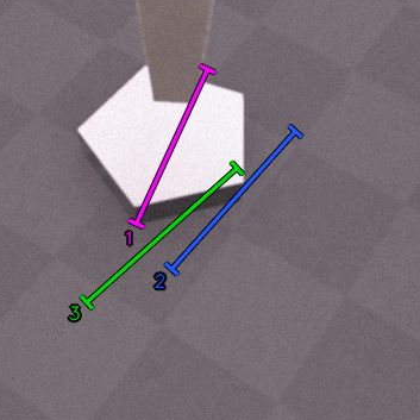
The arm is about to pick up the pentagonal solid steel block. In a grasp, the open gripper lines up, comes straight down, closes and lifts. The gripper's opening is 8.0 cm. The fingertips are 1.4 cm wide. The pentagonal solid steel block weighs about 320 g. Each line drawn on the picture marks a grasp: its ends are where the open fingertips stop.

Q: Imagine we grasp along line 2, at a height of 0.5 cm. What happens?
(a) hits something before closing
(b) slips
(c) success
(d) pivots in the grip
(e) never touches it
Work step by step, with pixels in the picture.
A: Open fingertips: (171, 269) and (295, 131)
Way in: clear.
The fingers overlap it by 0.9 cm from their tips.
They meet a corner or a slope.
That's too steep for friction to hold.
Answer: b
